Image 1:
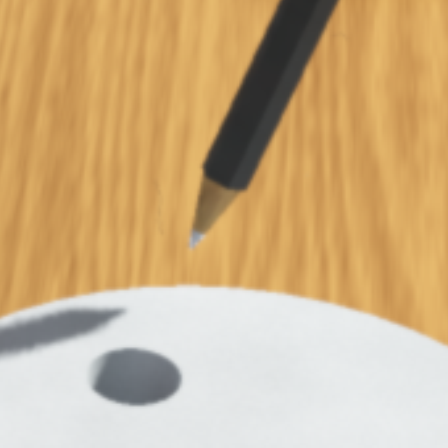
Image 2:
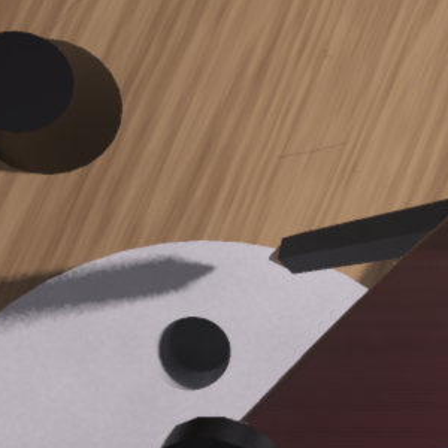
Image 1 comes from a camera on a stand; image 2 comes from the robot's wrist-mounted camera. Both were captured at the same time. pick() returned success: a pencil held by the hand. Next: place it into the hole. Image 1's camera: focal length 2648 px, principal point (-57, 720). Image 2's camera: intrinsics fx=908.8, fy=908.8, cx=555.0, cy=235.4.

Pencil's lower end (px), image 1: (191, 247)
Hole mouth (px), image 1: (133, 376)
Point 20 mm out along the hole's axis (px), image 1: (144, 256)
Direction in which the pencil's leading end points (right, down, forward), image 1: [-0.36, 0.77, 0.53]
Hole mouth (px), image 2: (191, 353)
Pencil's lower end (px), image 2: (270, 258)
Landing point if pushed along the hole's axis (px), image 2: (269, 259)
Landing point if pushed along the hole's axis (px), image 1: (186, 294)
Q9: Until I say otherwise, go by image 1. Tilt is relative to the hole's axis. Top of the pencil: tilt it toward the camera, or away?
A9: Toward
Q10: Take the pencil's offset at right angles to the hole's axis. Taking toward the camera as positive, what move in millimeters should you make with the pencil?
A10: 21 mm
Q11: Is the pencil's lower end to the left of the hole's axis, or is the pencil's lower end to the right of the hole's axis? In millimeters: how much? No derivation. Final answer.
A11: 6 mm right
